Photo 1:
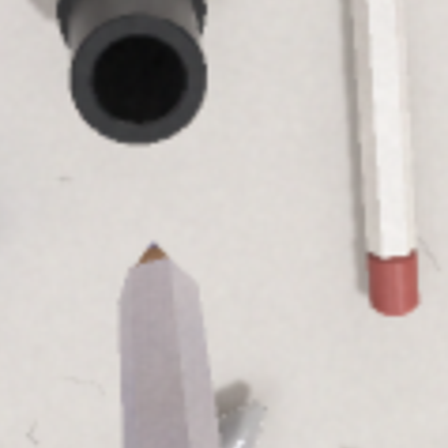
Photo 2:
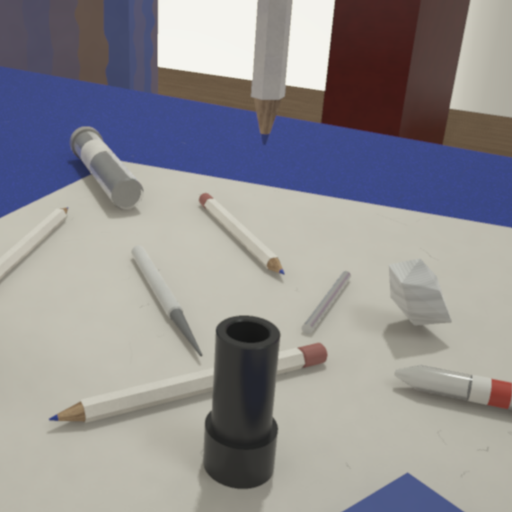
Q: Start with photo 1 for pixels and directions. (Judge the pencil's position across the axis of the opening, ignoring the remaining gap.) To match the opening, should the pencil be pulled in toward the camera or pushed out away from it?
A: Pulled in

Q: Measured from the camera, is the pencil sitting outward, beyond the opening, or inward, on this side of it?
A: Outward

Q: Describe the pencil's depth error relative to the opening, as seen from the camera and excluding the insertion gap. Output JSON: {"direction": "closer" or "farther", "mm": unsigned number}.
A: {"direction": "farther", "mm": 1}
